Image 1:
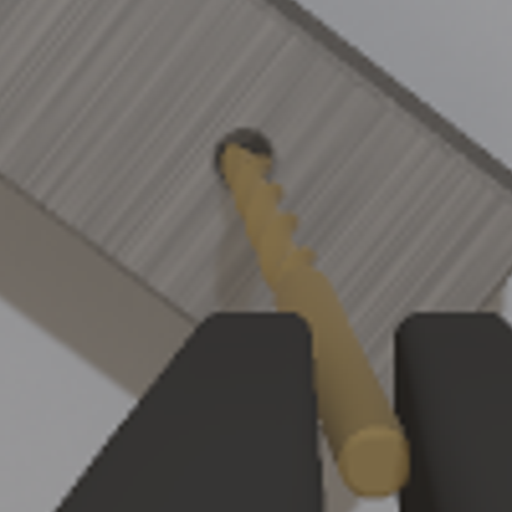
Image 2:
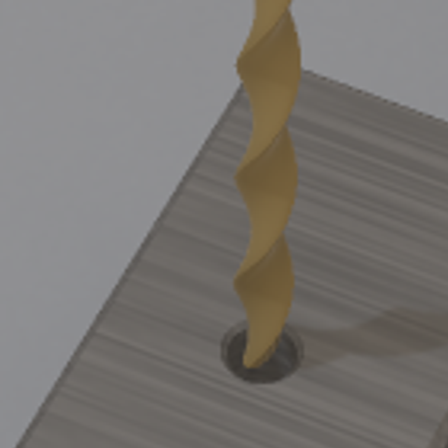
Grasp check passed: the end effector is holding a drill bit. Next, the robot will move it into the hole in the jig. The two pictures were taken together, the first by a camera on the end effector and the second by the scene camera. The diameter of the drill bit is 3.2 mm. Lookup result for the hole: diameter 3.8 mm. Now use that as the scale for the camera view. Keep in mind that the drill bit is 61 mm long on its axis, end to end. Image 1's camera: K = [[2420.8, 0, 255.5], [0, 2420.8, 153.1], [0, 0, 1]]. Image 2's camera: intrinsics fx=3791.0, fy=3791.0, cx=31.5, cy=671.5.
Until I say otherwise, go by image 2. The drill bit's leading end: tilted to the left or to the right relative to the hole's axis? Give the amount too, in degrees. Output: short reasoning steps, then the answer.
Leading end at (261, 348)
20 mm back along its center line: (267, 86)
If it were straight, that would be at (270, 105)
The difference has a component of 2.8 px to the left
At about 20.35 px/mm, that's 2.8 / 20.35 = 0.1 mm
Its rear end leans asin(0.1 / 20) = 0° that way
So: 0°
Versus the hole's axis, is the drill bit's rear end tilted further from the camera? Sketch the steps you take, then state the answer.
If it were straight, the drill bit would be seen about 37° from end-on
It's seen about 40° from end-on
Its rear end leans 40 - 37 = 3° further from the camera, so its leading end points nearer to the camera
So: Yes
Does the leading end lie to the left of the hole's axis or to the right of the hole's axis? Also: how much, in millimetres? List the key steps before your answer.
Leading end at (261, 348), hole at (262, 350)
Gap along the axis ≈ 0.2 mm
Pushed straight in, it lands at (261, 350)
Its miss has a component of 0.4 px to the left
Scale that way ≈ 18.66 px/mm
Offset = 0.4 / 18.66 = 0.0 mm
So: 0.0 mm
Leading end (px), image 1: (244, 161)
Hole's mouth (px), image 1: (244, 161)
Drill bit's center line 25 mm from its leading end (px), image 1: (285, 255)
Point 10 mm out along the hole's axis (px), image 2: (266, 234)
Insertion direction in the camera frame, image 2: [0.03, 0.52, 0.85]
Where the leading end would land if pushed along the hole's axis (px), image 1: (244, 161)
